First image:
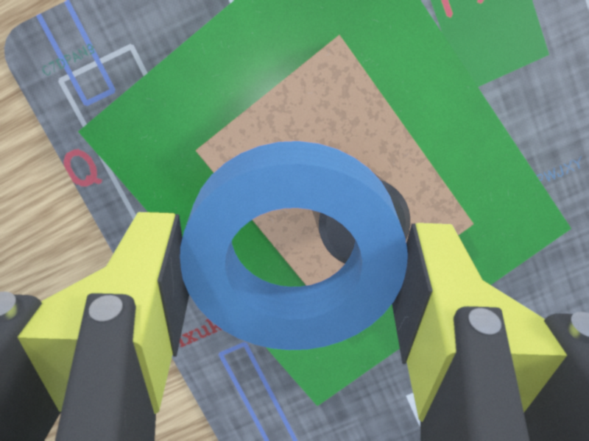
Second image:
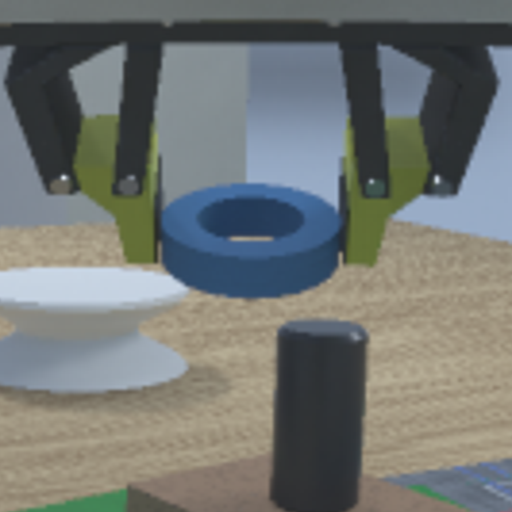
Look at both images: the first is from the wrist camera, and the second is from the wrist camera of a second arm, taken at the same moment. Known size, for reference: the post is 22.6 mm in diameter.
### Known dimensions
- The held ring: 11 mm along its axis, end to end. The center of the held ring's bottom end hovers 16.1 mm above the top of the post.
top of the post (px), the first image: (365, 225)
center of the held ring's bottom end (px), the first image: (293, 237)
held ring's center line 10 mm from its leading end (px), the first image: (293, 265)
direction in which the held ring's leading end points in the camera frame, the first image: [0.00, -0.51, 0.86]
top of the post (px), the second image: (323, 326)
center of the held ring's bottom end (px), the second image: (250, 258)
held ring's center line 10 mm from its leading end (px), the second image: (250, 220)
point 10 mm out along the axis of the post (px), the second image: (324, 285)
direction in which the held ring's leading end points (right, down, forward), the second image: [0.07, 0.89, 0.45]
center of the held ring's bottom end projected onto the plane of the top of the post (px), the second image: (248, 323)
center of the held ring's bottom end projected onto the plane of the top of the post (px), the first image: (291, 219)
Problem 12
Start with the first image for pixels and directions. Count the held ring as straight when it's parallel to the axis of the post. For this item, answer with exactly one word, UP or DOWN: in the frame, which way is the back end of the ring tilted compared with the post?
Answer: DOWN
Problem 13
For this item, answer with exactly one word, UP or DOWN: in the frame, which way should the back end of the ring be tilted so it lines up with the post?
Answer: UP
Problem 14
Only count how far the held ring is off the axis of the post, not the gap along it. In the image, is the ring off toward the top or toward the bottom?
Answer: Top
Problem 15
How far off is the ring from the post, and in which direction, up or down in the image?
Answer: 1.4 mm up
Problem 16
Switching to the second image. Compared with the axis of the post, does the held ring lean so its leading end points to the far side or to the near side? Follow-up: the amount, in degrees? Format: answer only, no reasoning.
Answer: far side, 17°
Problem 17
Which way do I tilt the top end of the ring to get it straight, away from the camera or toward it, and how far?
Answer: Away from the camera, 17 degrees
